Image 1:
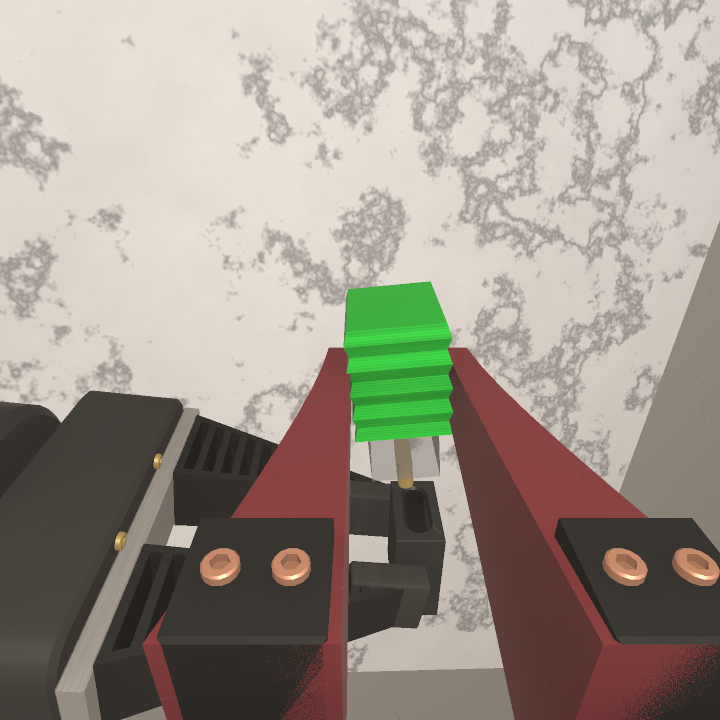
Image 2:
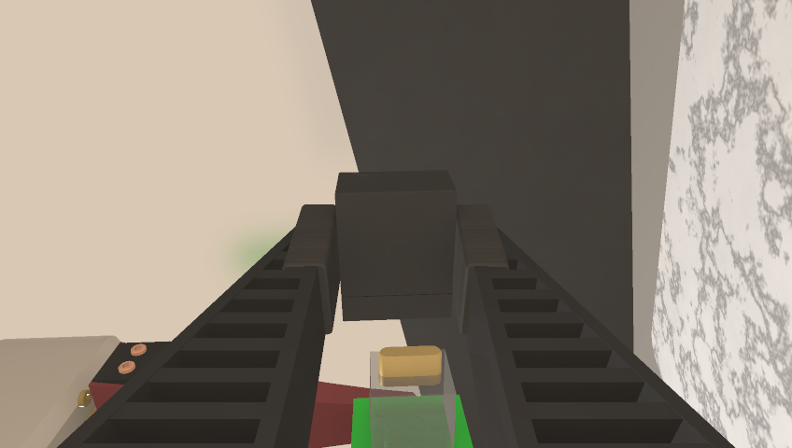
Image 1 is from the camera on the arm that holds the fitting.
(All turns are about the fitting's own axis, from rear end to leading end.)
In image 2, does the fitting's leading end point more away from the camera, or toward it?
toward

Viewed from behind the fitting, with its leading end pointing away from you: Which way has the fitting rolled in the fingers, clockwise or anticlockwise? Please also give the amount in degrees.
0.0 degrees
